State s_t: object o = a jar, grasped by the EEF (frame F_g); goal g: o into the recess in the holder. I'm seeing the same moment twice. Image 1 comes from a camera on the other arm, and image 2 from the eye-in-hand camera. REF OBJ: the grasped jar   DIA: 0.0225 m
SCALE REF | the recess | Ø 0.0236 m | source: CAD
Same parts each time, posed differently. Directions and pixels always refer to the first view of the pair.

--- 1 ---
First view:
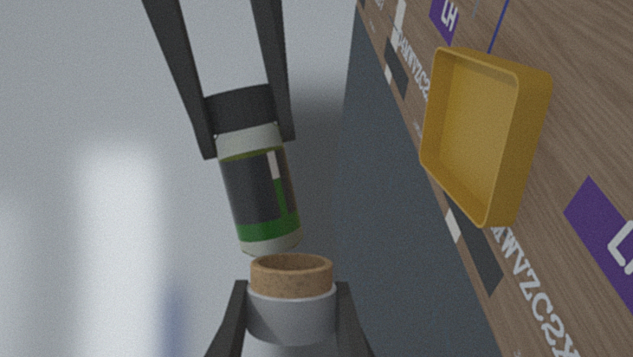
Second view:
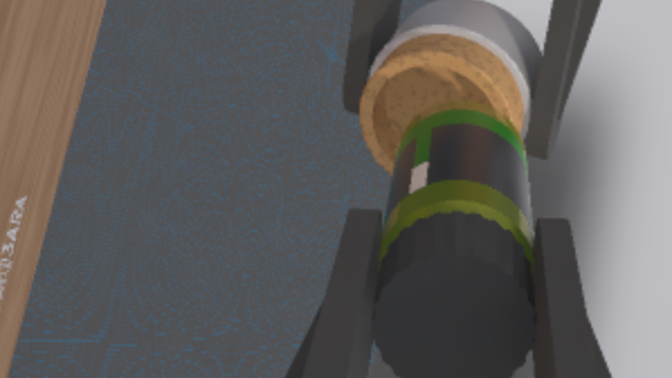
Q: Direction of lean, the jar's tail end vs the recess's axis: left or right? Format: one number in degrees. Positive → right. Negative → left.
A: -13

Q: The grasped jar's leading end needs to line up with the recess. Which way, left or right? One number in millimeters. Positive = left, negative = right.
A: -6.3

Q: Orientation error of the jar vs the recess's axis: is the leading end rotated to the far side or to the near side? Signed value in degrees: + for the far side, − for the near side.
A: 6

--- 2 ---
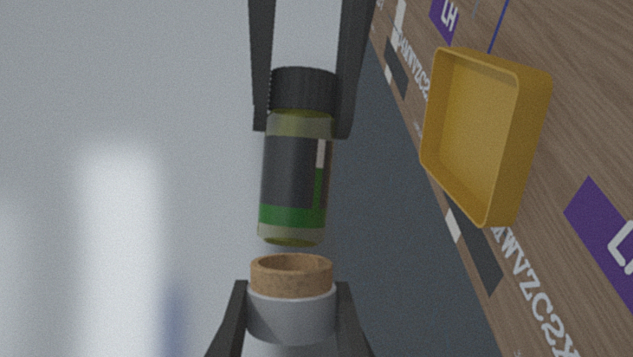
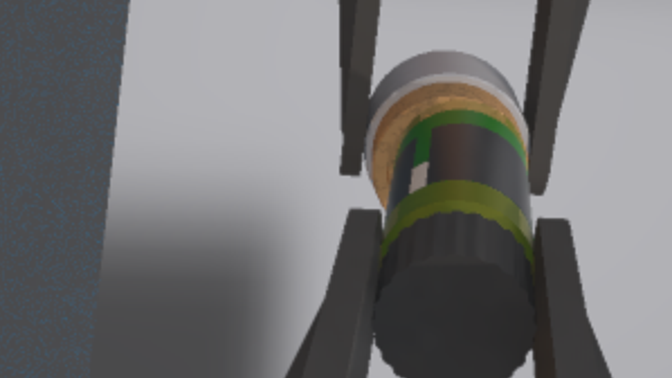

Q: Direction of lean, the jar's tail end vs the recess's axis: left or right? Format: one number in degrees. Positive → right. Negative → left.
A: 5

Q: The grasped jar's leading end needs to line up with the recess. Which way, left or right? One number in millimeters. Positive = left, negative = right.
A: -0.5

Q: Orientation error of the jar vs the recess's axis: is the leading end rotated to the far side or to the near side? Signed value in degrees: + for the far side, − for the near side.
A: -2

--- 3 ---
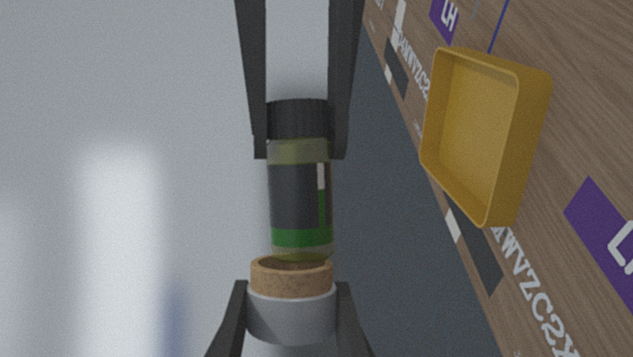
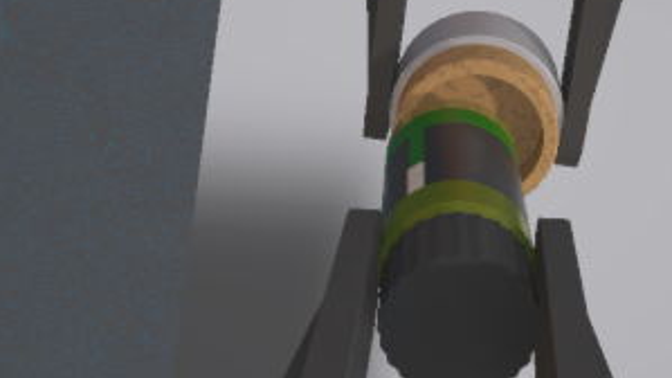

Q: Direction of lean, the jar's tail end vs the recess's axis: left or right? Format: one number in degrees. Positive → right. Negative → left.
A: -3

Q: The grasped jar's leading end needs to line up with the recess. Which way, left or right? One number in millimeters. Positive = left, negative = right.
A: 4.0

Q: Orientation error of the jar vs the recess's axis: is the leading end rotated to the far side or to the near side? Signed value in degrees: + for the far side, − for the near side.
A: 0

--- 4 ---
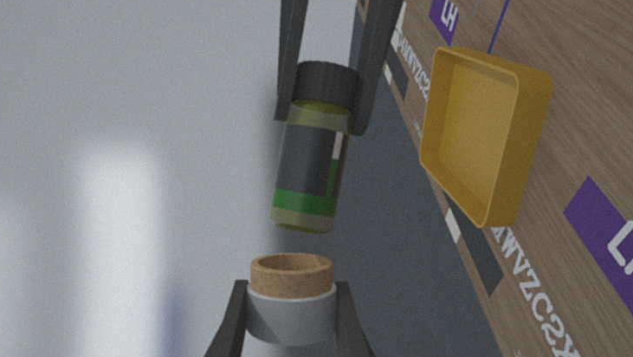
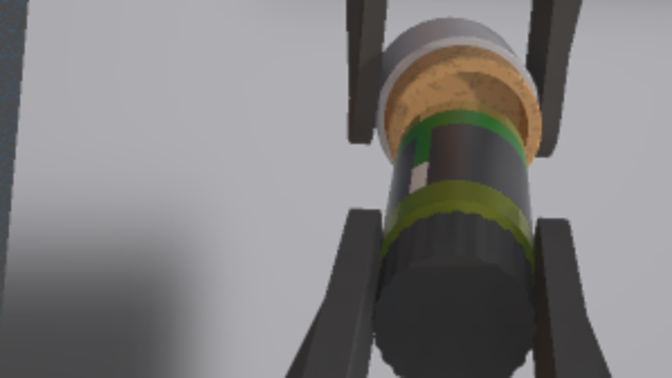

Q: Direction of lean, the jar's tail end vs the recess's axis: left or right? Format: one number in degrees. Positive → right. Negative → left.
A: 10

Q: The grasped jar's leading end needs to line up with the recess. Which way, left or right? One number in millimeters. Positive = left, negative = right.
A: 2.8

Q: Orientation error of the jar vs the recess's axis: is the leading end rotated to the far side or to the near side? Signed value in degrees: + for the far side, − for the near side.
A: -4

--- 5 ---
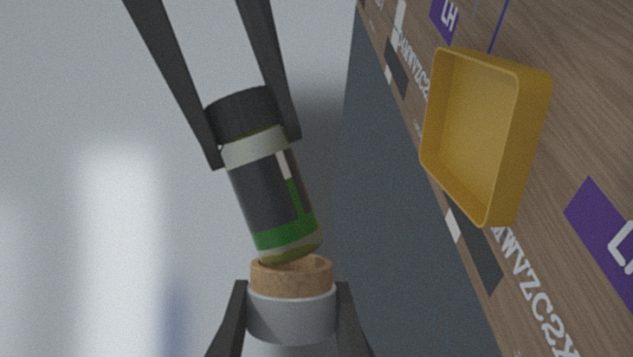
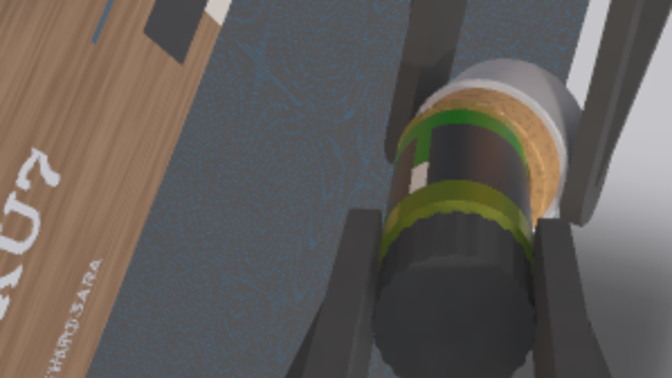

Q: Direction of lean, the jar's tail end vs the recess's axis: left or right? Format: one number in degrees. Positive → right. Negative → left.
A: -20

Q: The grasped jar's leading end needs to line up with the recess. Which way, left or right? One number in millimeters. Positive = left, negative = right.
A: 0.9

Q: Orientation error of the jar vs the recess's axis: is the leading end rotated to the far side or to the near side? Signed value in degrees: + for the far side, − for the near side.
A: 0

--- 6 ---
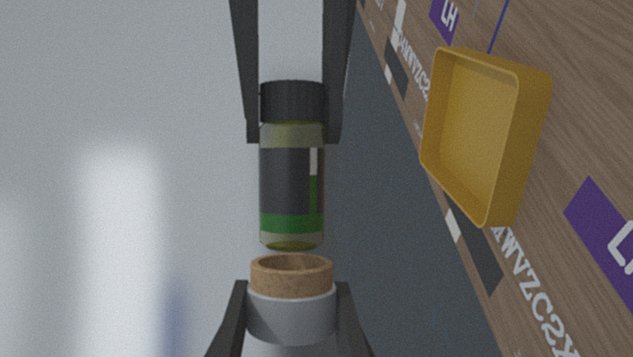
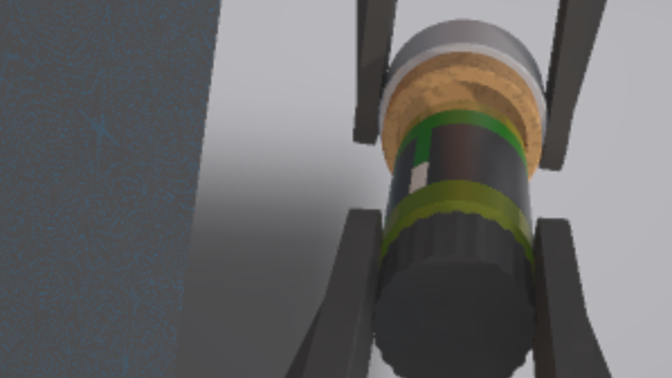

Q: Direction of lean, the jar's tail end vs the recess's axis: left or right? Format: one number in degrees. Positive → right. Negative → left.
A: 0

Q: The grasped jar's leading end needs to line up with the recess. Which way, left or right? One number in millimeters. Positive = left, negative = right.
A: 0.0

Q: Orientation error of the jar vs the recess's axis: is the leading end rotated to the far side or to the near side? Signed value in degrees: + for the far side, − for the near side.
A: 0
